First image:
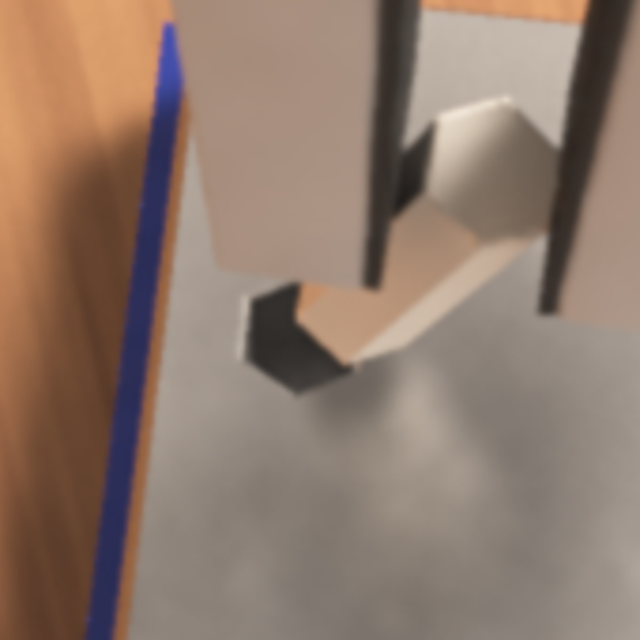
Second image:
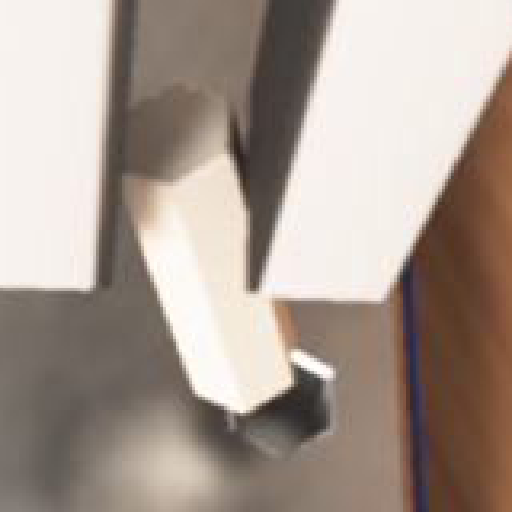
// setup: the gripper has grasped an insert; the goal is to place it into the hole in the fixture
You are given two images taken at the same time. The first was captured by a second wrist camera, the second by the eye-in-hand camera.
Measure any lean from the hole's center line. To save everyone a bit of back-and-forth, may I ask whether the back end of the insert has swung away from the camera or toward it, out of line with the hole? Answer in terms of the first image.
Toward
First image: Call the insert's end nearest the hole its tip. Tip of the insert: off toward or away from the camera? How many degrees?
Away, 10°
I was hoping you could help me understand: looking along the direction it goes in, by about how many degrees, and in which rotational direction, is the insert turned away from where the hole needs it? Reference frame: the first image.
3° clockwise
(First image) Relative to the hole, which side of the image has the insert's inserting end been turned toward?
Left
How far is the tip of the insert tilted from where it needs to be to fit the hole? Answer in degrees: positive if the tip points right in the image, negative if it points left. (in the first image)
-14°
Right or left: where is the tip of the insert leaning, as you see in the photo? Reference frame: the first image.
left
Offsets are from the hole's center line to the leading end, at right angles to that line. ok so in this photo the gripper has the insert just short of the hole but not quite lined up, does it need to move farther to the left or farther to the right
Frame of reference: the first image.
farther to the left
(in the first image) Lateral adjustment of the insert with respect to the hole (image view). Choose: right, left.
Left
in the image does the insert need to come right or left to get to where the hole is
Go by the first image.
left
